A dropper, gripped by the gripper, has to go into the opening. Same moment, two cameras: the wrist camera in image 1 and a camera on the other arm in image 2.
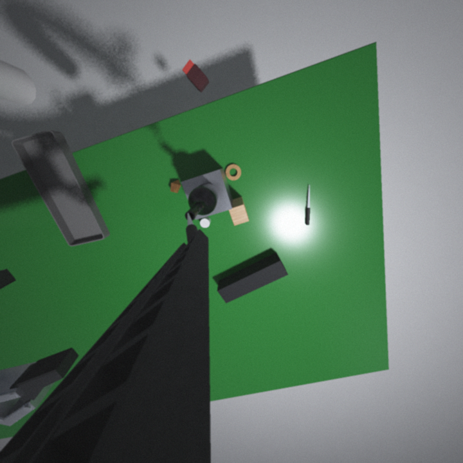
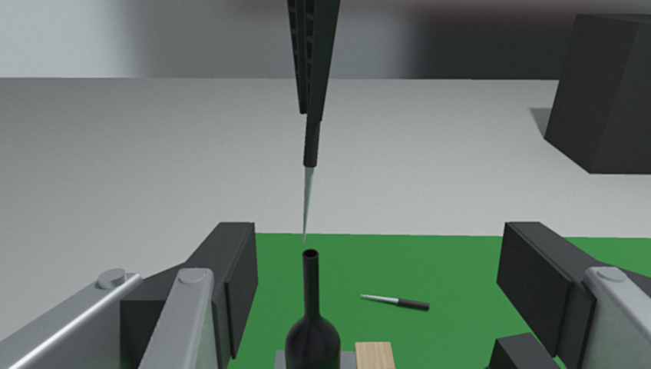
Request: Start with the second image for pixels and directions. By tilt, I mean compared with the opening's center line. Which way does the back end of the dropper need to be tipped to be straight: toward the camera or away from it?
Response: The back end needs to be tipped toward the camera.

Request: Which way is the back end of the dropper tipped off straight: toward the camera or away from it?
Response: The back end is tipped away from the camera.

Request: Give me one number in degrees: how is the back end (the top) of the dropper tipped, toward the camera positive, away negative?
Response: -15°

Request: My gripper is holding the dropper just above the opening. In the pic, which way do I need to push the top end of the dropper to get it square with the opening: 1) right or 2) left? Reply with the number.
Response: 2

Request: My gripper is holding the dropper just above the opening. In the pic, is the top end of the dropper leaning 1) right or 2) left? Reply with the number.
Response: 1

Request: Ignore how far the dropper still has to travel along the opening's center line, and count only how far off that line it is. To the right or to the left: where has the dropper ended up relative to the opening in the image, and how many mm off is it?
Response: To the left, 4 mm

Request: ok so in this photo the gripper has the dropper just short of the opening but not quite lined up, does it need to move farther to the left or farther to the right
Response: farther to the right

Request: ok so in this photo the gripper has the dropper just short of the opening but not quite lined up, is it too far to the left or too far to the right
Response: too far to the left

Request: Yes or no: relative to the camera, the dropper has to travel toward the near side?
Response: Yes

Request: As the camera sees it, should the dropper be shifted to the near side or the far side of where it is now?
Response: the near side
